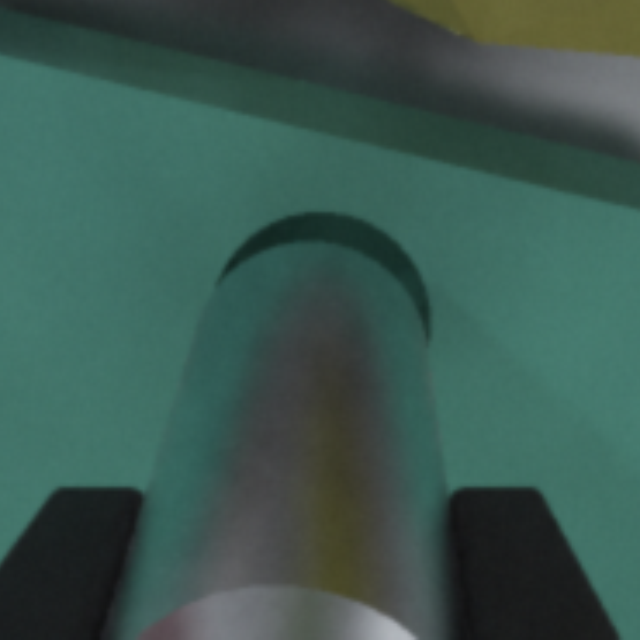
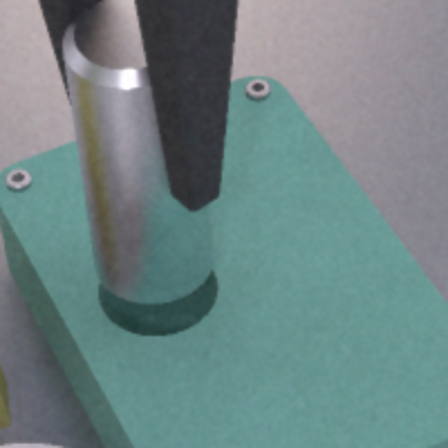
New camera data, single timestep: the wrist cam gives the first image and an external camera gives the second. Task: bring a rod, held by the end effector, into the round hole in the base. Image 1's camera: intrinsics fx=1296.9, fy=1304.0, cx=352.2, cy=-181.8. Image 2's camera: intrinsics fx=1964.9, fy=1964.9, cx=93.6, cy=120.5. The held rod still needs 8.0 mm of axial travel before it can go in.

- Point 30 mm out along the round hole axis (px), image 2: [145, 177]
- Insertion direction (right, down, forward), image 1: [0.00, 0.00, 1.00]
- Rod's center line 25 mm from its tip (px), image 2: [144, 169]
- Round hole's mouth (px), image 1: [320, 323]
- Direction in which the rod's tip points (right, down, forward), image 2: [0.10, 0.70, 0.70]
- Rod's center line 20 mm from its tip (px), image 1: [302, 457]
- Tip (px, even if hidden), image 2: [155, 264]
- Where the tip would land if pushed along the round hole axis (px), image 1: [313, 318]
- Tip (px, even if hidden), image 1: [310, 351]
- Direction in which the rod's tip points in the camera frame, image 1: [0.00, 0.00, 1.00]

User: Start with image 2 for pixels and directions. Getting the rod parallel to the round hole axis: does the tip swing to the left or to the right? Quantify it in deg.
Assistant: 0°
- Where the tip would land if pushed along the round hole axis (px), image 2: [158, 292]
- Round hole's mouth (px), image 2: [158, 289]
